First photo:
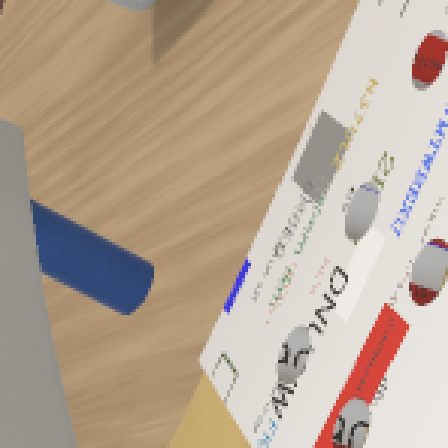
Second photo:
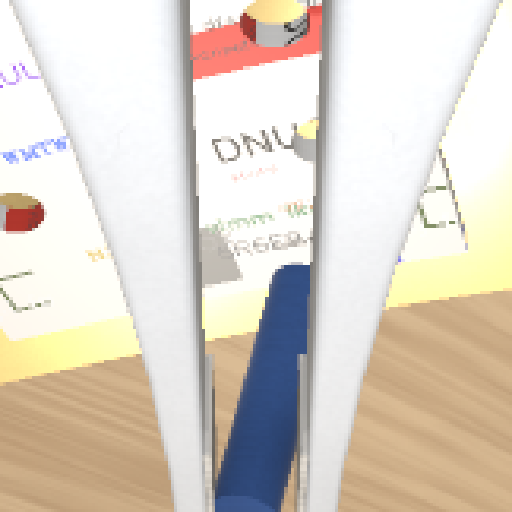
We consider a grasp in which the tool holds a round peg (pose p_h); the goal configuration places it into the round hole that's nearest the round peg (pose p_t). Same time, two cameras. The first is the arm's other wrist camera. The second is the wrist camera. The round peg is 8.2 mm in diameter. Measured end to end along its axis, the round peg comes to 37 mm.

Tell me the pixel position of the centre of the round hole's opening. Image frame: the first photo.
(293, 355)
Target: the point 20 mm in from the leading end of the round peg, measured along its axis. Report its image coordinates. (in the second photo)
(272, 402)
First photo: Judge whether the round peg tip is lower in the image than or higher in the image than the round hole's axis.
Higher
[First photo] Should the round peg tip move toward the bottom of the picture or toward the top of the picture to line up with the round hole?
Down
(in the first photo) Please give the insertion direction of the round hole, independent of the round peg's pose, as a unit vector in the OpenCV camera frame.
[0.93, 0.34, 0.17]
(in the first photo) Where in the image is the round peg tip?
(135, 288)
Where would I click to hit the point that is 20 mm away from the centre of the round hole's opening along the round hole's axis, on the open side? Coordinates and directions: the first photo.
(174, 318)
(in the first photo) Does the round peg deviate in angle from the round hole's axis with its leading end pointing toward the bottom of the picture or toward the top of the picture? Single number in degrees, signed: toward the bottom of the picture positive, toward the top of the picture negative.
9
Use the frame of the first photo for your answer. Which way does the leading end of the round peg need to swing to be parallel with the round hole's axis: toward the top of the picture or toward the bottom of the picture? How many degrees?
Up, 9°
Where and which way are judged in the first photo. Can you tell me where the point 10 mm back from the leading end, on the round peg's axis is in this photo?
(78, 257)
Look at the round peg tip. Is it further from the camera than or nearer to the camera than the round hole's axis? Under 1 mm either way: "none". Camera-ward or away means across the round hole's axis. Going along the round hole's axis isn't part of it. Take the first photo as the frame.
Nearer
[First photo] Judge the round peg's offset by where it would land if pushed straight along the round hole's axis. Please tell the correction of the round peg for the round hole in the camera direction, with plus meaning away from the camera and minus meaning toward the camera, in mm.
+2.3 mm
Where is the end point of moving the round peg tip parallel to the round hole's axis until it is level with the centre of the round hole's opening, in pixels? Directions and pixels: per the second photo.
(298, 139)
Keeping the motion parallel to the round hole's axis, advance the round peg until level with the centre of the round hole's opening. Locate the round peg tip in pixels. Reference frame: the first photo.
(305, 340)
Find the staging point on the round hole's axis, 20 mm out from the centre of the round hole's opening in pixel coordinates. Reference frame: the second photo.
(326, 243)
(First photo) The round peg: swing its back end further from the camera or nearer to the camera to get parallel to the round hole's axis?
Further
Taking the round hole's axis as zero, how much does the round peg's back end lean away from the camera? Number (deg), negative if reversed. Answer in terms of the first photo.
-8
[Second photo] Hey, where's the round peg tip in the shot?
(302, 285)
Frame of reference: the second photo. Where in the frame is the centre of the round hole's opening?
(322, 142)
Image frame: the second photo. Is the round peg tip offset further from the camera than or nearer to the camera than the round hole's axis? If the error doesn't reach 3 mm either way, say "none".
none
